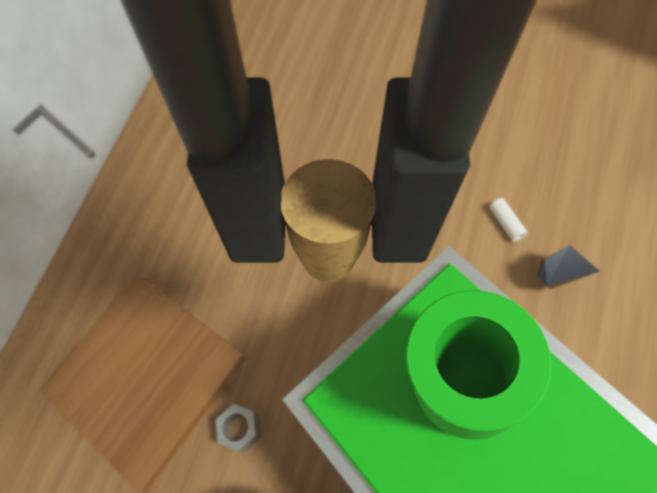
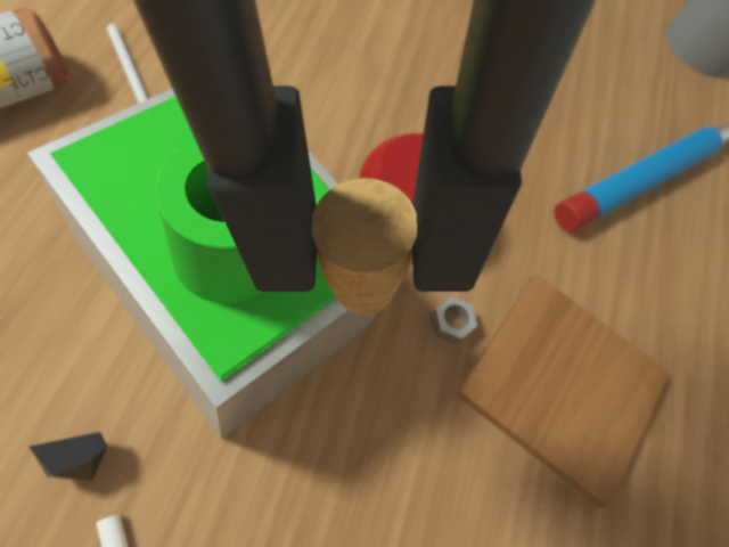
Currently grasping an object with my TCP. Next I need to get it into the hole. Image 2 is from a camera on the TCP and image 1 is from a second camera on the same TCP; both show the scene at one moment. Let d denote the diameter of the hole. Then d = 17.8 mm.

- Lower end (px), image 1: [328, 256]
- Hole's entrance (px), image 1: [476, 356]
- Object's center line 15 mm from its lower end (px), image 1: [328, 228]
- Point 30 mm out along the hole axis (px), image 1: [487, 319]
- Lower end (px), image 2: [364, 286]
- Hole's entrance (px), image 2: [225, 188]
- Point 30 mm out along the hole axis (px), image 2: [222, 99]
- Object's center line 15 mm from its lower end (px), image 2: [364, 255]
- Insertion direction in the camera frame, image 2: [-0.21, 0.40, 0.89]
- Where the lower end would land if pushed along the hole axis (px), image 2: [359, 295]
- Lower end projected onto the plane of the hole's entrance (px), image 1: [333, 264]

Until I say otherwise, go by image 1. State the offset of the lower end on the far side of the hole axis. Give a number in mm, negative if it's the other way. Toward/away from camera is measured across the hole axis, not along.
29.6

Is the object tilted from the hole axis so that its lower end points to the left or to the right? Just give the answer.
Left

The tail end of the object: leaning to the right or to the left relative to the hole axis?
Right

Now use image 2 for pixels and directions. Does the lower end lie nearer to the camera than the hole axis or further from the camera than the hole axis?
Nearer

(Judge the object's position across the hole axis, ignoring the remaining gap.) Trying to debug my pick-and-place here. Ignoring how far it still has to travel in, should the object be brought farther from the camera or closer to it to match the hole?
Farther

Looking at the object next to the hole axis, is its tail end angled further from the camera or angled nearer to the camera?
Nearer

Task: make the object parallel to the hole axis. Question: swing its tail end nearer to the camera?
No
